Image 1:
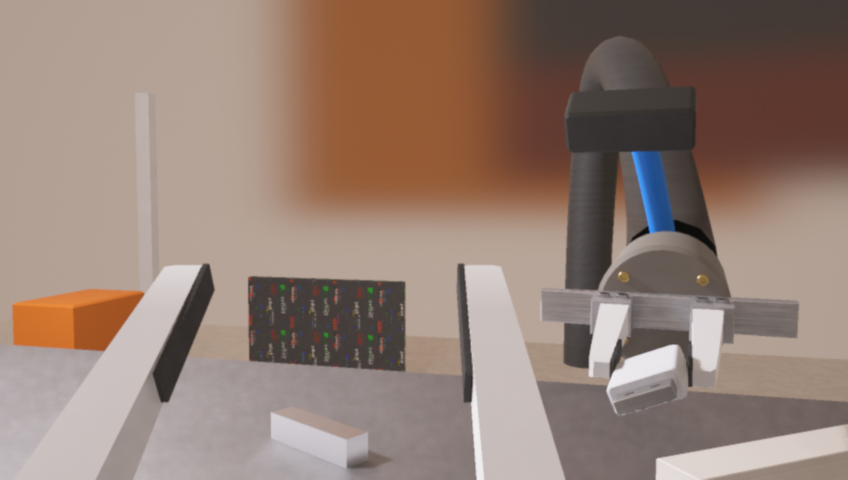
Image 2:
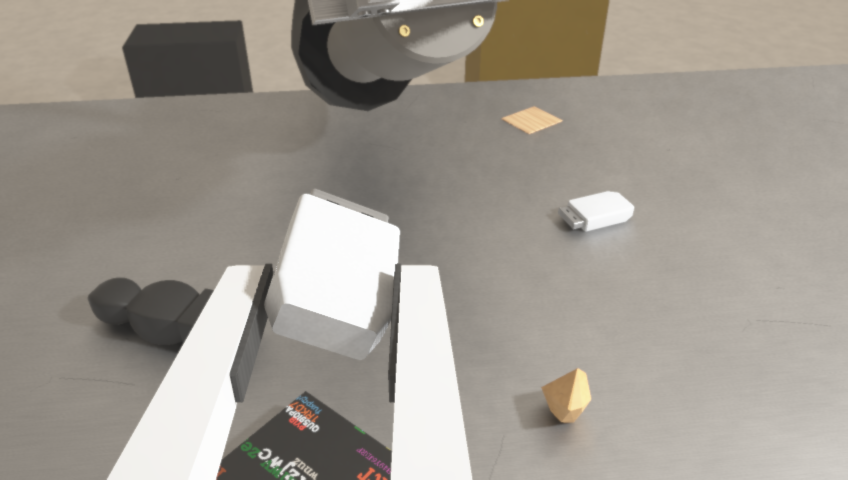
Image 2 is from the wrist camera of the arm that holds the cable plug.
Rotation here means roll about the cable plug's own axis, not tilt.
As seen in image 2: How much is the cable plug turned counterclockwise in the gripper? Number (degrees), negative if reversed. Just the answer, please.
-23
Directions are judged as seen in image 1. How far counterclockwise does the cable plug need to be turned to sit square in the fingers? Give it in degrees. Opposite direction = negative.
-23
